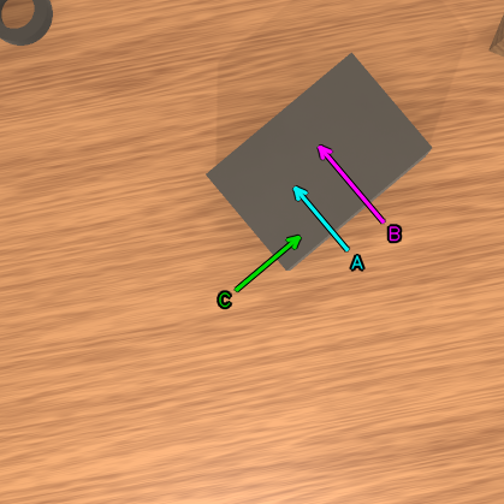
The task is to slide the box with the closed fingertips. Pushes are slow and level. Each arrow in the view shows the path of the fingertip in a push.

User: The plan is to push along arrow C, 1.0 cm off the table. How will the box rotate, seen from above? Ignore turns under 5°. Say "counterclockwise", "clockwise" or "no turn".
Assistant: counterclockwise
